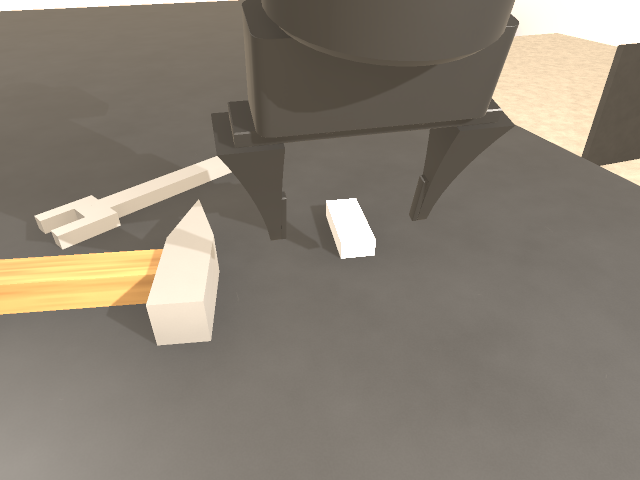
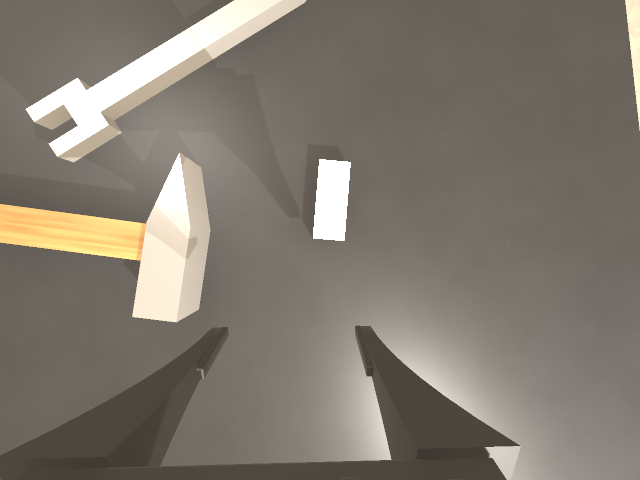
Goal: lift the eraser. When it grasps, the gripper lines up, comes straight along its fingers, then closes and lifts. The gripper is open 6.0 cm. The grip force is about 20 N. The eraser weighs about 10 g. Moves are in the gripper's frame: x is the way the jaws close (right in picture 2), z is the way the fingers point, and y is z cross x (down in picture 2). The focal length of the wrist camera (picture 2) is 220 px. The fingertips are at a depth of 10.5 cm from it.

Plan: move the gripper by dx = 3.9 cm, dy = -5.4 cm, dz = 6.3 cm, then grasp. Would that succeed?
Yes
